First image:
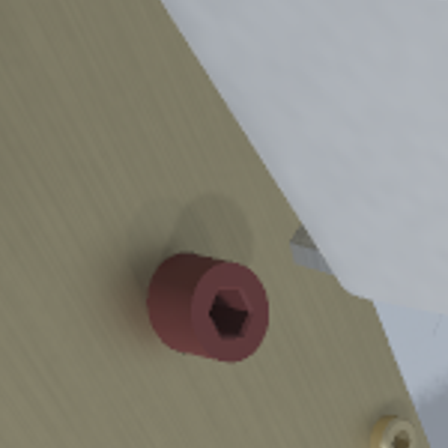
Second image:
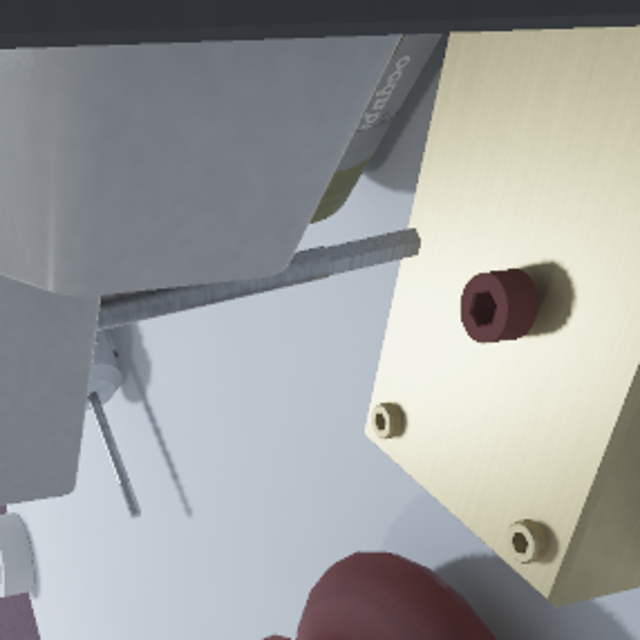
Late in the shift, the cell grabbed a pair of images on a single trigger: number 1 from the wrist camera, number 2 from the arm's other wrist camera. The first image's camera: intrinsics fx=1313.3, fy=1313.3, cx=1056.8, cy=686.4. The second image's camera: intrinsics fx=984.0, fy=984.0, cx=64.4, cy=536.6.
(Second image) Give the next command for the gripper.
Tilt the held screwdriver's tail end 4.9° toward the top of the picture and 2.3° toward the viewer, pivoting on its tip. Turn it 6.5° anticlockwise, as seen from its tail end. Shift the held screwdriver 8 mm toward the bottom of the picture and 3 mm away from the viewer. Then push it straight in.
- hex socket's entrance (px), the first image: (231, 313)
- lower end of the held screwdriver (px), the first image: (302, 244)
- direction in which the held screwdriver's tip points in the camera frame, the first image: [-0.95, -0.29, 0.07]
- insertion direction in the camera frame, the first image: [-0.96, -0.23, 0.14]
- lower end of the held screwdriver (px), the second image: (413, 241)
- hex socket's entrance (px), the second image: (482, 308)
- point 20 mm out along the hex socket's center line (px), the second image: (316, 332)
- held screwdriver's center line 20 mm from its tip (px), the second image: (229, 283)
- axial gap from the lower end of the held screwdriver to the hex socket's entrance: 10 mm
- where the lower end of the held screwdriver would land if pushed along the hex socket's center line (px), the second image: (499, 231)
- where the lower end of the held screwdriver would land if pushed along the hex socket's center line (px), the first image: (177, 218)
